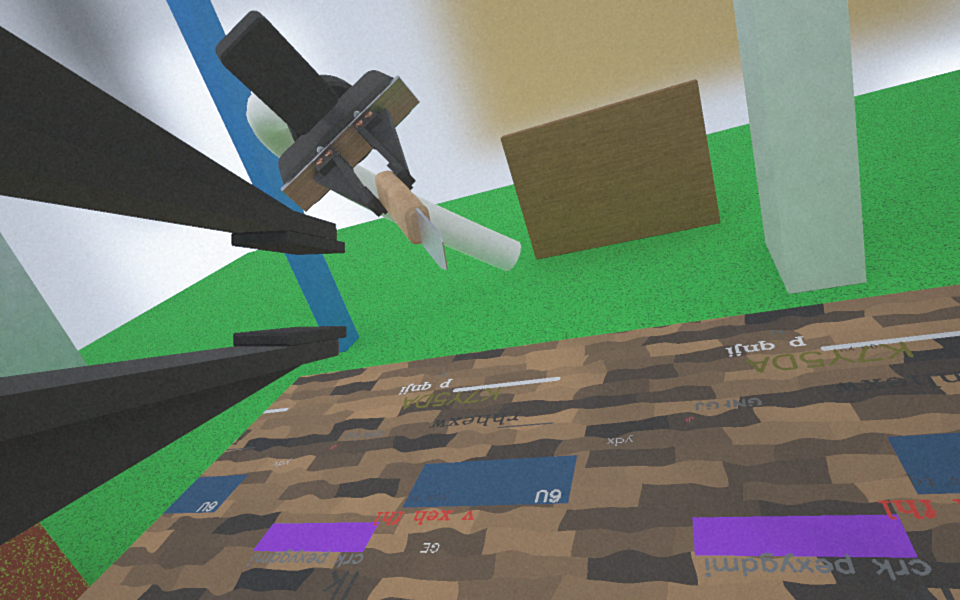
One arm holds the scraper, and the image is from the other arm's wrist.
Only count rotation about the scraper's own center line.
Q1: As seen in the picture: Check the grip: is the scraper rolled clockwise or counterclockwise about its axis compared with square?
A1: Clockwise

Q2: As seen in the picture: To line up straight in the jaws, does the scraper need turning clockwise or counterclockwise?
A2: Counterclockwise
